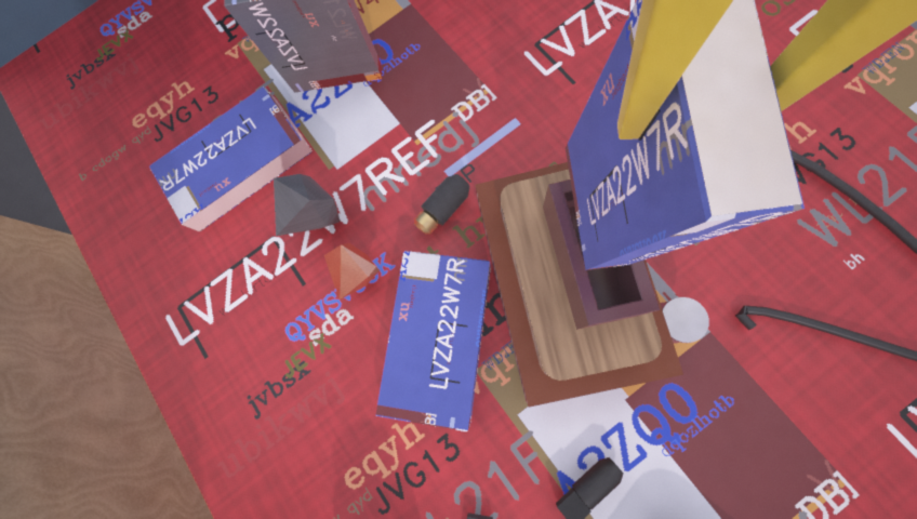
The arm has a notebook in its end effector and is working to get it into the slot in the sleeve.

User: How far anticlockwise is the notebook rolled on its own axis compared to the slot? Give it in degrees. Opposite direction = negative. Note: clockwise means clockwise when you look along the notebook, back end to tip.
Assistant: -5

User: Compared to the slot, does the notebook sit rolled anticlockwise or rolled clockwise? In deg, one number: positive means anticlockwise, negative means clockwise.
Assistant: -5

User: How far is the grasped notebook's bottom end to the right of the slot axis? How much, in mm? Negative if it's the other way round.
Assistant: -4.1

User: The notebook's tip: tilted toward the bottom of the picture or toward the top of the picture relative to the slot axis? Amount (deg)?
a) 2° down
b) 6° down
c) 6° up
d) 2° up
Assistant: c

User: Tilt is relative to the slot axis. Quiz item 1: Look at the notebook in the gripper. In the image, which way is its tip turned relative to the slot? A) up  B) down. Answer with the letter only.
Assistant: A

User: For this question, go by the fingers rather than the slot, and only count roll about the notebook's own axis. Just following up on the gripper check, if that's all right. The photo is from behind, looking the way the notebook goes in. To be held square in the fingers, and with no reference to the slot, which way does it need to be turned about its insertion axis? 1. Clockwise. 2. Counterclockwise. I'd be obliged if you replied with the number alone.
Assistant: 1

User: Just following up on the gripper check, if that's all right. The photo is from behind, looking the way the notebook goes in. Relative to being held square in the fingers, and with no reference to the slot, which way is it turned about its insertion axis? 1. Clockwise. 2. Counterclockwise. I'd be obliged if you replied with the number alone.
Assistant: 2

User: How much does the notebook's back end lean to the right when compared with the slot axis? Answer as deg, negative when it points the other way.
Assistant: +2

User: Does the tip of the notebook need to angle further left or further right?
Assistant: Further right

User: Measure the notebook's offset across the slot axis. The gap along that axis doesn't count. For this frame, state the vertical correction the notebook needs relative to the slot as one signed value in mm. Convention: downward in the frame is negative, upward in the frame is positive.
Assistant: -17.9 mm

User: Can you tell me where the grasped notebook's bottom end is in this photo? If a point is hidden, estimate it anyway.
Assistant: (595, 205)

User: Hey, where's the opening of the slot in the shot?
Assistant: (601, 244)

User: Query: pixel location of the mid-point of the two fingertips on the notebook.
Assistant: (679, 130)

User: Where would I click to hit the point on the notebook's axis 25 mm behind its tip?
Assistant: (609, 192)

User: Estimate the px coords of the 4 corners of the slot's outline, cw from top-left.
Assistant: (564, 192), (604, 183), (642, 299), (598, 309)

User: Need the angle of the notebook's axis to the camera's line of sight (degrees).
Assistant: 20°

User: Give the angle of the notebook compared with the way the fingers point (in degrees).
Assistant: 8°

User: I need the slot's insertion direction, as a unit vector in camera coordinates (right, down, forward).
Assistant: [0.11, 0.22, 0.97]

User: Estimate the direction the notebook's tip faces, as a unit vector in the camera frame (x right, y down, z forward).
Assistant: [0.07, 0.12, 0.99]

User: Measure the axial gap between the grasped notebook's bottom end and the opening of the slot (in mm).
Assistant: 11.0 mm

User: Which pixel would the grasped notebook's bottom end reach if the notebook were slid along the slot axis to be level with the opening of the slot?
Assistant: (591, 212)
